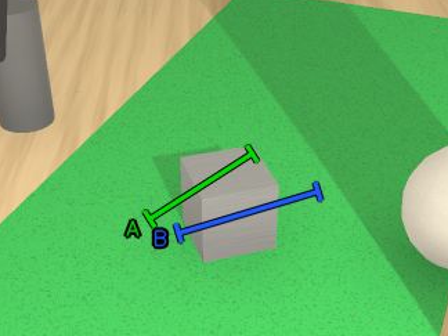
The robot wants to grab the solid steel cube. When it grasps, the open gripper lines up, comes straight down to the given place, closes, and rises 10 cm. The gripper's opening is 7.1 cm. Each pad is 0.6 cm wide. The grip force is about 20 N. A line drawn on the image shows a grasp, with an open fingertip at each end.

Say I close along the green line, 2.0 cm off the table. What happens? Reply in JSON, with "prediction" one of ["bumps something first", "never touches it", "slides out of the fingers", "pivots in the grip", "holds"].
{"prediction": "slides out of the fingers"}
